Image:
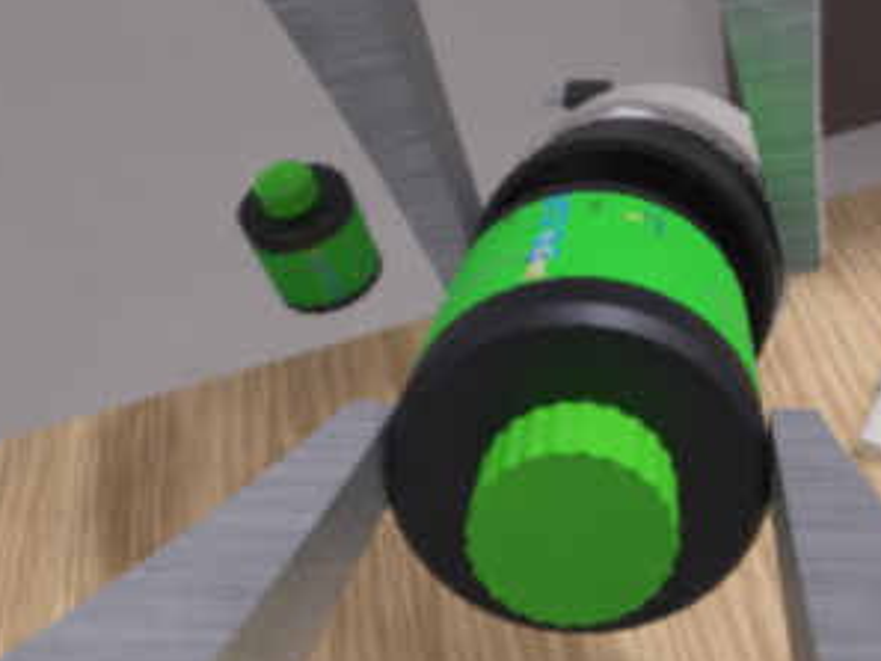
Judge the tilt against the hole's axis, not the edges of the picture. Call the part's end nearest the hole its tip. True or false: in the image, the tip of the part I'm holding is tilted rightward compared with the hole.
False
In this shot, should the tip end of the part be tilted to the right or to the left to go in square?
It should be tilted to the right.
